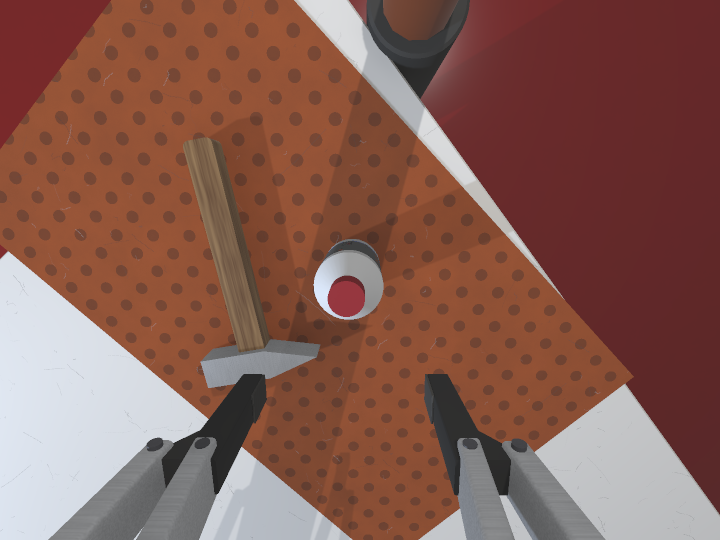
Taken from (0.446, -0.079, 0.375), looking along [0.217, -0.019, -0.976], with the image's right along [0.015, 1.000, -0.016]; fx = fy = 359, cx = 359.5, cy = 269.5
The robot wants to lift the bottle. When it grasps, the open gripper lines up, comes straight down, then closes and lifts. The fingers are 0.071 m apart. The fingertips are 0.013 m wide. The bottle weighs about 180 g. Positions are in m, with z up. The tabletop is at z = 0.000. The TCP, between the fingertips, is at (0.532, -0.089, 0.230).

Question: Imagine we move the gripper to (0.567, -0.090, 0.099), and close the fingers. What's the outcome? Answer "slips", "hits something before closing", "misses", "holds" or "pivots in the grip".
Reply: misses

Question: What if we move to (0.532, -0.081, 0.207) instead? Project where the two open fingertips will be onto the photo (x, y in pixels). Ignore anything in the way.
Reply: (295, 363) and (434, 362)

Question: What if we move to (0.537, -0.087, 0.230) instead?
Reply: (272, 396) and (429, 396)

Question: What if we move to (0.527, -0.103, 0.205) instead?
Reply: (251, 351) and (389, 351)

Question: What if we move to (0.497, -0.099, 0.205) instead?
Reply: (254, 295) and (397, 294)
